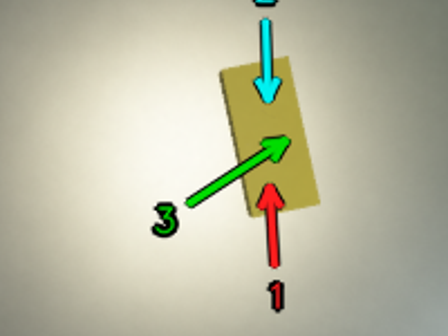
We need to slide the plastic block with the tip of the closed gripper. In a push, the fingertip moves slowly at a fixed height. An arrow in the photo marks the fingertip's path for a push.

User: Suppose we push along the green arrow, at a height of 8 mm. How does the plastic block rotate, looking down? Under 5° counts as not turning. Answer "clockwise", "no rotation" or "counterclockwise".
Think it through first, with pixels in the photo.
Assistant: The push goes from [189, 203] to [284, 141].
In the photo, it goes mostly right.
The center of mass is at [267, 137].
The push's line passes below the center of mass.
Pushing right, below the center of mass, turns it counterclockwise.
Answer: counterclockwise
